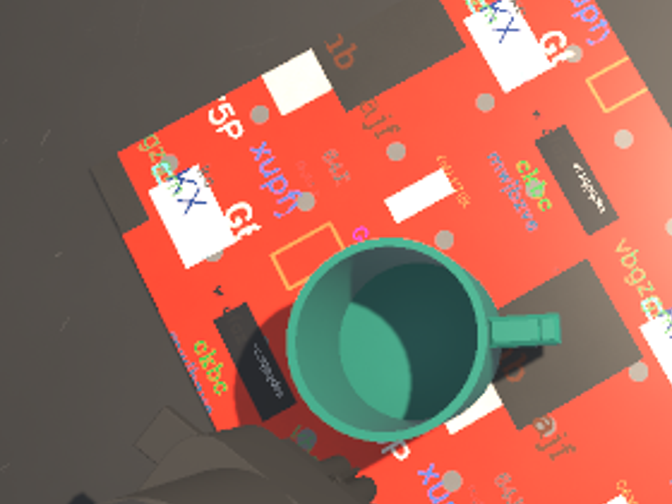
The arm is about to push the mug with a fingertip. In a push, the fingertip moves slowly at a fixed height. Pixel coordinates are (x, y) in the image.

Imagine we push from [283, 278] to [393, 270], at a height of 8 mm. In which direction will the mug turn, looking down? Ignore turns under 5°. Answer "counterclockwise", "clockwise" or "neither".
clockwise

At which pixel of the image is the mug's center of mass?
[420, 338]

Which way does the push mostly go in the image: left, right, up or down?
right
